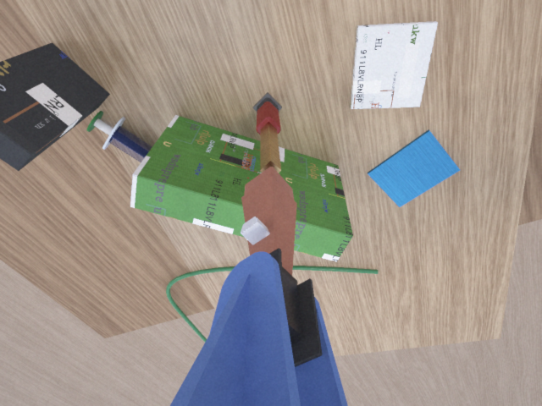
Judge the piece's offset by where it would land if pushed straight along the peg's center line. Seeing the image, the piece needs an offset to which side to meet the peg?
The right
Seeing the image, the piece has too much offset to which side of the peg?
The left
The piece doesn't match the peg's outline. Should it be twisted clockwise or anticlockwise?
anticlockwise
